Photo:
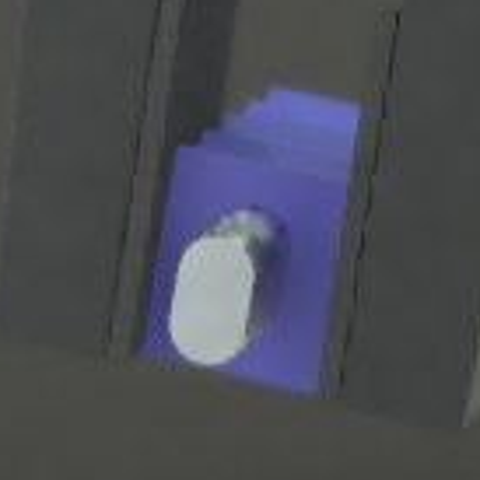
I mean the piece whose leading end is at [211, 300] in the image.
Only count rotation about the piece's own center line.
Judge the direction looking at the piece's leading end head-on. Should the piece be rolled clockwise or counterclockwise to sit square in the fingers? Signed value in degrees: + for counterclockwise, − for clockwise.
2

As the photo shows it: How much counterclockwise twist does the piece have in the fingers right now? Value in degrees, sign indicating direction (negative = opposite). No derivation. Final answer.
-2
